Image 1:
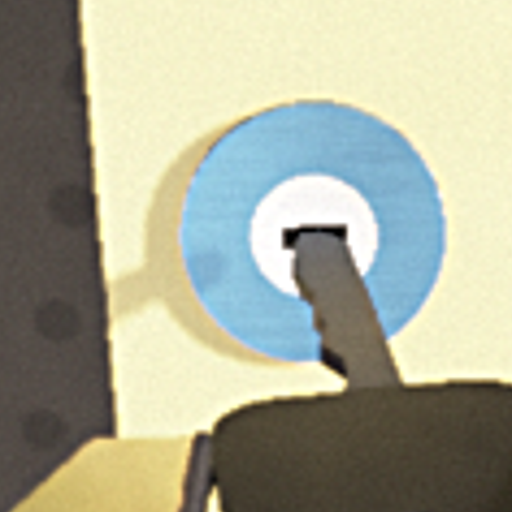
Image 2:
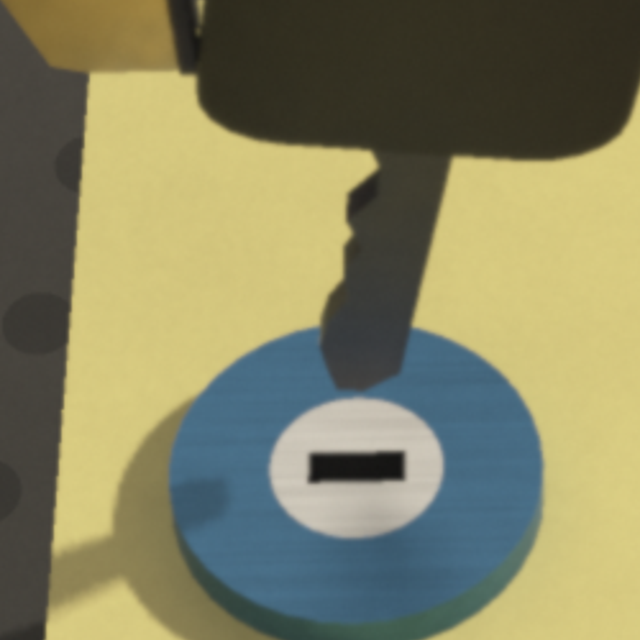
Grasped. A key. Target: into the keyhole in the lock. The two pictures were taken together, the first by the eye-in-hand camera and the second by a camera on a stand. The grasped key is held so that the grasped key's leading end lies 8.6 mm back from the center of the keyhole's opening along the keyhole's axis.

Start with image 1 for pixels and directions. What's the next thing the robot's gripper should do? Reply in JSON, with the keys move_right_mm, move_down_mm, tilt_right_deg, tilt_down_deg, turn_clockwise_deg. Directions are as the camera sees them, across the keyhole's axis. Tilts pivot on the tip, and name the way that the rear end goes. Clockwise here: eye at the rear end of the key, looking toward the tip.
{"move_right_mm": 0.2, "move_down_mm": 1.5, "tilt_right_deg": -8, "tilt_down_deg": -10, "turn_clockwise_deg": 0}
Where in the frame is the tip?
x=311, y=241
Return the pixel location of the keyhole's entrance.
x=314, y=237
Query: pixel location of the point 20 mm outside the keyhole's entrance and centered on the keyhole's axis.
x=312, y=286
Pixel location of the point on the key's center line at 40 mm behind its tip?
x=382, y=443
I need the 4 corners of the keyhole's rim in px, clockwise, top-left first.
x=278, y=225, x=348, y=222, x=349, y=248, x=280, y=251
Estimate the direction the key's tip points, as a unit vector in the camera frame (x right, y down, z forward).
[-0.14, -0.48, 0.87]
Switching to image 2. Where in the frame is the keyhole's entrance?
x=356, y=467
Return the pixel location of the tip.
x=350, y=377
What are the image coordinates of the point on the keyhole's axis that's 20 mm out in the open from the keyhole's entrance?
x=345, y=291
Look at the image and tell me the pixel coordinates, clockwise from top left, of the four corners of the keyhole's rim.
x=308, y=452, x=405, y=451, x=405, y=481, x=307, y=483
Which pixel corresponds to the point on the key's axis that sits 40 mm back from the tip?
x=416, y=77
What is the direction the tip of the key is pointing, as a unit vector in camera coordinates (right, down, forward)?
[-0.19, 0.50, 0.85]
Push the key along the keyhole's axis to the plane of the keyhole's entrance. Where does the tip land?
x=355, y=450
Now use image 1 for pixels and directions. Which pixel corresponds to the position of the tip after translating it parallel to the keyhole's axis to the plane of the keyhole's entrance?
x=312, y=222
